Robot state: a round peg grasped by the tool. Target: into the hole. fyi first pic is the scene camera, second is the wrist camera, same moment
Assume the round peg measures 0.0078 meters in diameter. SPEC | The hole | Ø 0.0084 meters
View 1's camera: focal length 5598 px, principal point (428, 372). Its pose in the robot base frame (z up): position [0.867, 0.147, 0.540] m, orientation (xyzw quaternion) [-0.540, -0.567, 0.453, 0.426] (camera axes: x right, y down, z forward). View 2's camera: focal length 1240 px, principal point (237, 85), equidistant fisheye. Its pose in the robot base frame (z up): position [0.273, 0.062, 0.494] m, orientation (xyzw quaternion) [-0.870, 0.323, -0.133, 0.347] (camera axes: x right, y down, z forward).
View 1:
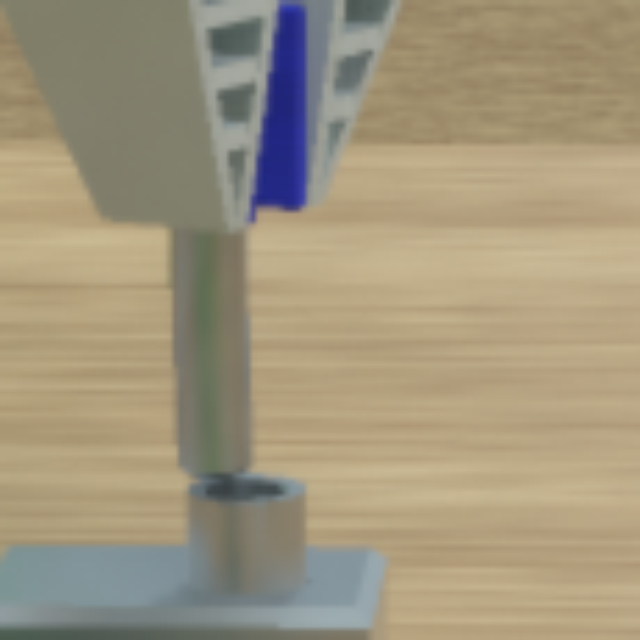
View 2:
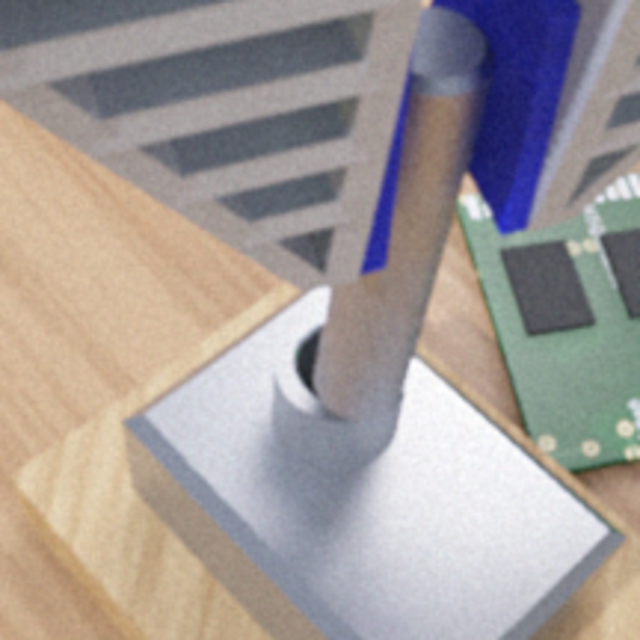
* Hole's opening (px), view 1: (246, 488)
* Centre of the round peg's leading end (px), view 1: (215, 471)
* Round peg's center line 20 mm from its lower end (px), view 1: (209, 280)
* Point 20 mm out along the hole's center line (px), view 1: (243, 296)
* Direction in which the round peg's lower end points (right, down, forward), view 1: [0.02, 0.97, 0.25]
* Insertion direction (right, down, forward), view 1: [0.01, 0.97, 0.23]
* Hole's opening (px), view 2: (343, 361)
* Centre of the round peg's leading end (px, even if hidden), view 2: (358, 386)
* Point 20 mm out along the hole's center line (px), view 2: (363, 224)
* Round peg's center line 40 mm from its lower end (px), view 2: (432, 50)
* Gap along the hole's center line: 1.4 mm
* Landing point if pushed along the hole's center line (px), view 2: (357, 394)
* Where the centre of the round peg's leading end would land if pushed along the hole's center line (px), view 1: (216, 485)
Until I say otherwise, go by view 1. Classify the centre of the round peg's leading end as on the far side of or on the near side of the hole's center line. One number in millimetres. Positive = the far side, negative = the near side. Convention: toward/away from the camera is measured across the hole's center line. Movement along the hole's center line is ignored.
1.7
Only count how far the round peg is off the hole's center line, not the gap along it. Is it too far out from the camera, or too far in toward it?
Too far out from the camera, 1.7 mm.
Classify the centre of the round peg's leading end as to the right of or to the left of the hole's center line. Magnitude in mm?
Left, 3.0 mm
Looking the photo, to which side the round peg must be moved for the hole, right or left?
Right
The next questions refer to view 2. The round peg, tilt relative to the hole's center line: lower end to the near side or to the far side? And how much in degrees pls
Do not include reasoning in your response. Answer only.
Near side, 0.8°
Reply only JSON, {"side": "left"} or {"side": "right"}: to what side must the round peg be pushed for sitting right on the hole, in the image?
{"side": "left"}
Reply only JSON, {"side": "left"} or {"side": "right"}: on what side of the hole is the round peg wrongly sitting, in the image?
{"side": "right"}
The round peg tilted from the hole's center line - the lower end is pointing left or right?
Left
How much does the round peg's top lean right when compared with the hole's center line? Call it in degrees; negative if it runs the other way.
1.7
